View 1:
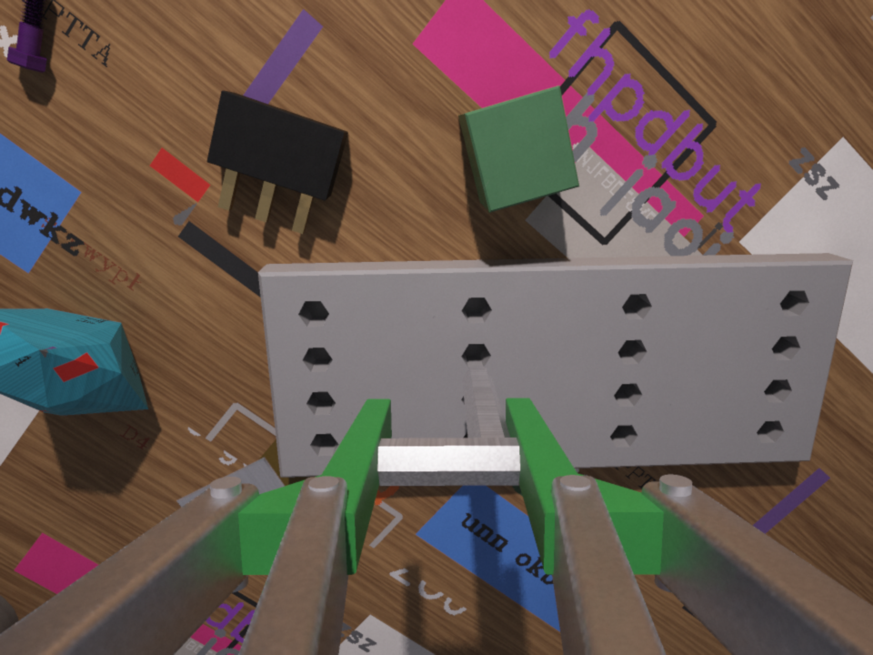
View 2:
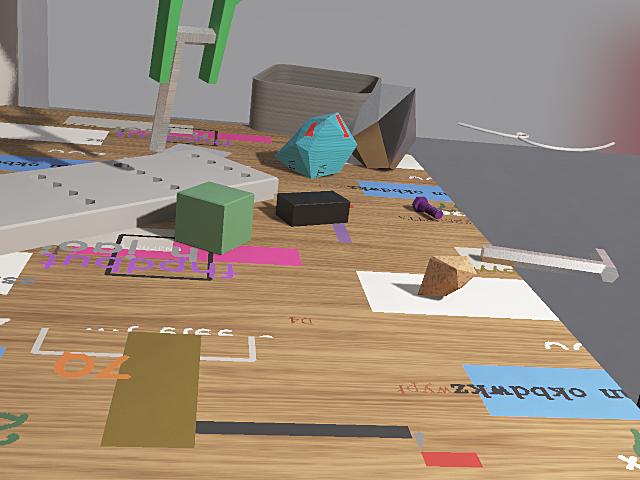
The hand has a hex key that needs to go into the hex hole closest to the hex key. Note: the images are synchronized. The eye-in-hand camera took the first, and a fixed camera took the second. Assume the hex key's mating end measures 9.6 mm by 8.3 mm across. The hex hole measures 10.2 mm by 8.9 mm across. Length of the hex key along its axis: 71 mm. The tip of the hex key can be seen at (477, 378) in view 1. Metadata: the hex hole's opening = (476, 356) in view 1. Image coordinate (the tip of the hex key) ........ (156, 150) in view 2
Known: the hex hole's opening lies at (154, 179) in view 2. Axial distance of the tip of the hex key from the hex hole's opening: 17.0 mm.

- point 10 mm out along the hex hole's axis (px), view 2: (154, 162)
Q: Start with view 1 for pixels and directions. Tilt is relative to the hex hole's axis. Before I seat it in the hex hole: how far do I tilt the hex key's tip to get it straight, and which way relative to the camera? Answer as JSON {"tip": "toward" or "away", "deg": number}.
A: {"tip": "toward", "deg": 9}
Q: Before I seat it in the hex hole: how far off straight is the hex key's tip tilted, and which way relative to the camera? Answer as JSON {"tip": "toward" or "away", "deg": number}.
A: {"tip": "away", "deg": 9}
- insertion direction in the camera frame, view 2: [-0.11, 0.93, 0.35]
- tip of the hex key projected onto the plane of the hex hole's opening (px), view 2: (155, 178)
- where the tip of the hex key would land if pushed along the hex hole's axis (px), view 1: (472, 358)
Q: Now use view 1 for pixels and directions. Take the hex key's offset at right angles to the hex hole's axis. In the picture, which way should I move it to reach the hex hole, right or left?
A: right
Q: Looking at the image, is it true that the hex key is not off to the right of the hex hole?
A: Yes
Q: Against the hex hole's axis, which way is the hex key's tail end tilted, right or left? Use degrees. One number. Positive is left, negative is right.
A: 1
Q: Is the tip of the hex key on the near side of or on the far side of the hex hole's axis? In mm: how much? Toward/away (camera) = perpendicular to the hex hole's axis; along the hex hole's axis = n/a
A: far side, 0.6 mm
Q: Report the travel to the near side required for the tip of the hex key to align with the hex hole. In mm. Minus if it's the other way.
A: 0.6
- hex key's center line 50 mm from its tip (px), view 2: (171, 64)
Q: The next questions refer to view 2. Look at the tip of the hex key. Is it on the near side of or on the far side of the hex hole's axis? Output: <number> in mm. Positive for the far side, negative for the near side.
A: 1.6
